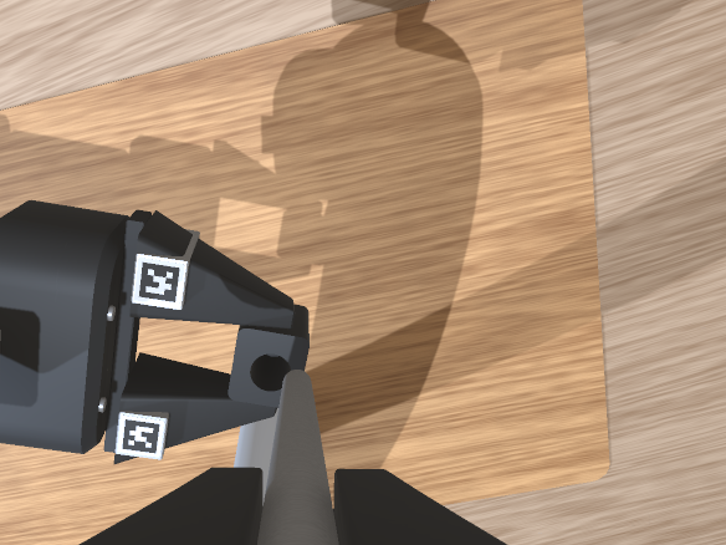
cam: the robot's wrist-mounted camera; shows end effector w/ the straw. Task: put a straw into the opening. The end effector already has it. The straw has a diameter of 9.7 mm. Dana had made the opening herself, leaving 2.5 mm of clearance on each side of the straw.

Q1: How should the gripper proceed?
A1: Tilt the straw's tail end 19° away from the camera, pivoting on its tip. Shift the straw 9.4 mm left and 2.8 mm away from the camera. Then push it straight in.
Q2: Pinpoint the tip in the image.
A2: [297, 383]
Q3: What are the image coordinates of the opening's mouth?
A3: [270, 372]
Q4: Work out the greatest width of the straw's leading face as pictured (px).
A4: 29
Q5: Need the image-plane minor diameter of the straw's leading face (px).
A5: 28
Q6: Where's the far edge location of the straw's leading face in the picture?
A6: [296, 398]
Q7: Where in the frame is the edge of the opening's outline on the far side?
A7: [269, 391]
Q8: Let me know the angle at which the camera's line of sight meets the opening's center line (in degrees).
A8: 26
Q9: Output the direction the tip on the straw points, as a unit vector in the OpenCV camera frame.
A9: [0.01, 0.01, 1.00]
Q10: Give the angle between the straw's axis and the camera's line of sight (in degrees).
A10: 7
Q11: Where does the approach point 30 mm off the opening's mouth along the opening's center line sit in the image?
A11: [266, 414]
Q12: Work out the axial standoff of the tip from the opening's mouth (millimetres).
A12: 12.9
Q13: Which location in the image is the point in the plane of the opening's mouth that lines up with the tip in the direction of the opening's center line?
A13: [297, 367]
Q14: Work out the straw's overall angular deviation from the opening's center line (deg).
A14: 19
